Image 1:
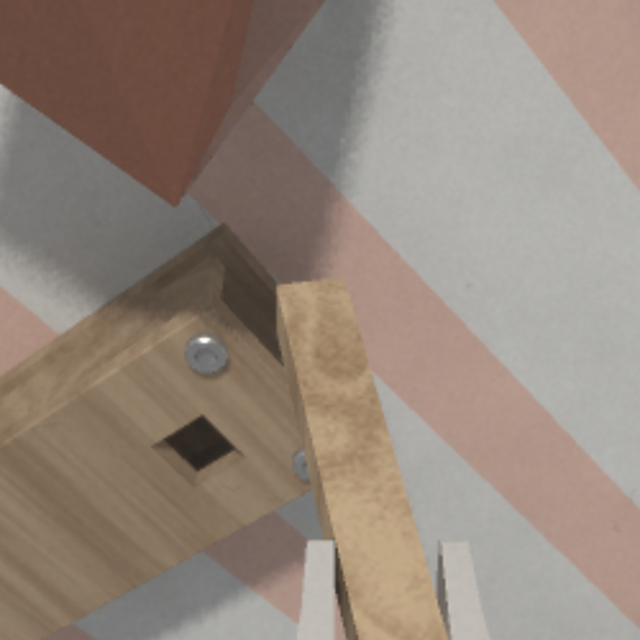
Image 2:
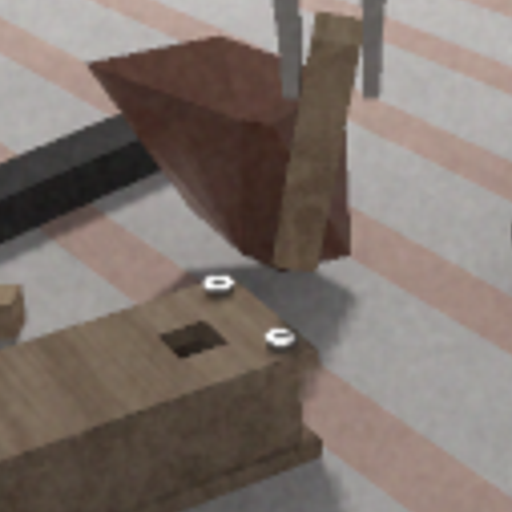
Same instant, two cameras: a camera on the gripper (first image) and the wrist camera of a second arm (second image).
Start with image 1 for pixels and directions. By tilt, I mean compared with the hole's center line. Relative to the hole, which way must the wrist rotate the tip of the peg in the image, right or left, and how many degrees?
Right, 13 degrees

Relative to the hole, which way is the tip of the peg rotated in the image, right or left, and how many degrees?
Left, 13 degrees

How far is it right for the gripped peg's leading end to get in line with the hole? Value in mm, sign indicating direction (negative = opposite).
-15

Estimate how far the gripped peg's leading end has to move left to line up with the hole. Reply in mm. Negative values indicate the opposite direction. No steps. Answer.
15

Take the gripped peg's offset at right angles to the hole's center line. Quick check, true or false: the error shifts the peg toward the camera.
True

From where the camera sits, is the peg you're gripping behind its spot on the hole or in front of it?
In front

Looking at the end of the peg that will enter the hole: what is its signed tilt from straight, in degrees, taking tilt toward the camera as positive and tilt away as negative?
13°

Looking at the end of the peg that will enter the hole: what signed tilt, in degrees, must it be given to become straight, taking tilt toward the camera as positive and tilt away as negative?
-13°

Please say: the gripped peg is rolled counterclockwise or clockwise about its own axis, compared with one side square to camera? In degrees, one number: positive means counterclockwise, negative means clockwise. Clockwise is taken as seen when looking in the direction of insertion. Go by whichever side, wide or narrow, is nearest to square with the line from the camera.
-11
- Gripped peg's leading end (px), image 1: (309, 305)
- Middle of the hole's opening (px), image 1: (198, 452)
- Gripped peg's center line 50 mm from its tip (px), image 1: (386, 606)
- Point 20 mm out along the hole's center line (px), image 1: (186, 536)
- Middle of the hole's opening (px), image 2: (192, 339)
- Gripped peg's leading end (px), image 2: (296, 254)
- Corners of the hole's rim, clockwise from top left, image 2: (156, 336), (204, 319), (229, 342), (180, 359)
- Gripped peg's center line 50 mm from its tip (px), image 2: (331, 68)
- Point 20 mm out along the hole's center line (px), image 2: (185, 251)
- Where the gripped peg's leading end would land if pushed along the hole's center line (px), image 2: (297, 269)
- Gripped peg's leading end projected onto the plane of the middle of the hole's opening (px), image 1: (310, 292)
